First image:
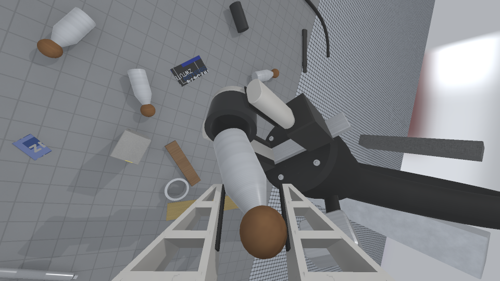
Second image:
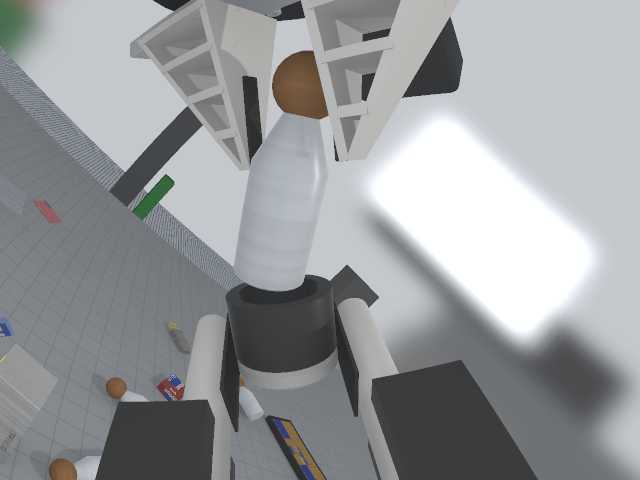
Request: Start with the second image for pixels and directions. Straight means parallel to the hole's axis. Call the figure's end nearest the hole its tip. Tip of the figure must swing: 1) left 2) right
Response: 2
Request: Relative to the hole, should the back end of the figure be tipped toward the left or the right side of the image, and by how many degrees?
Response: Toward the left side, 16 degrees
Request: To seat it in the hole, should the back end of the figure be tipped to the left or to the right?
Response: left
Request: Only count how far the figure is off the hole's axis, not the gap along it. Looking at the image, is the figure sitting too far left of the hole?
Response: Yes
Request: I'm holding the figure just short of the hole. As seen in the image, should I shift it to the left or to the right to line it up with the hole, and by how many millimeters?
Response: To the right, 2.1 mm
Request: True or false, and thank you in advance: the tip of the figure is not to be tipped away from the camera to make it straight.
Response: True
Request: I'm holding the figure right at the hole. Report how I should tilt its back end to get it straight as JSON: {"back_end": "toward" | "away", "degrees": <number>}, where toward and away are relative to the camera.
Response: {"back_end": "away", "degrees": 12}
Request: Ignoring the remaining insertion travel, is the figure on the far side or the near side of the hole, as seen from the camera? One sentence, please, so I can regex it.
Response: It is on the near side.
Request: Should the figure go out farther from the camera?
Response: Yes
